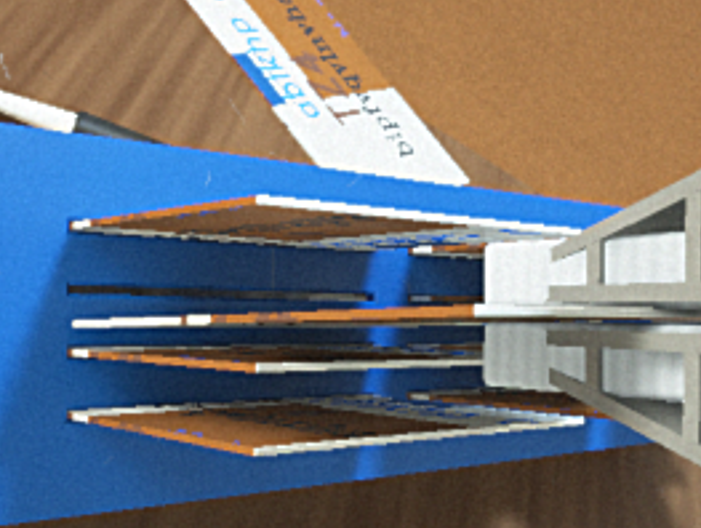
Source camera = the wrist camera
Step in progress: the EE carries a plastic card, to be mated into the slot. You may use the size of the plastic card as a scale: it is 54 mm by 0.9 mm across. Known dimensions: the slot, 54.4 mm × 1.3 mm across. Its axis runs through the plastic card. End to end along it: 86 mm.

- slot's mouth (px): (240, 294)
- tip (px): (243, 324)
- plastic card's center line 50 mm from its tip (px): (442, 319)
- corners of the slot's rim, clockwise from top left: (77, 284), (371, 294), (371, 301), (77, 293)
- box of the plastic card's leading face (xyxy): [83, 320, 371, 327]
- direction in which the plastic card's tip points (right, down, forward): [-0.71, 0.00, 0.70]
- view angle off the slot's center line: 29°
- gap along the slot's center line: 1.3 mm
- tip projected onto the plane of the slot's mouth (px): (239, 324)
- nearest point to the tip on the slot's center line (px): (244, 293)

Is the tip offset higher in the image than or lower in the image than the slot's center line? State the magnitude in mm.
lower, 4.9 mm

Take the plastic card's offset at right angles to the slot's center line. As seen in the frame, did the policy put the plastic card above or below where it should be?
Below

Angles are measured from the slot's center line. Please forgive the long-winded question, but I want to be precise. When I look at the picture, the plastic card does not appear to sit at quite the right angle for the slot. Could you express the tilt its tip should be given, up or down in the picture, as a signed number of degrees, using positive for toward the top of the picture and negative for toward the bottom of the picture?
+2°
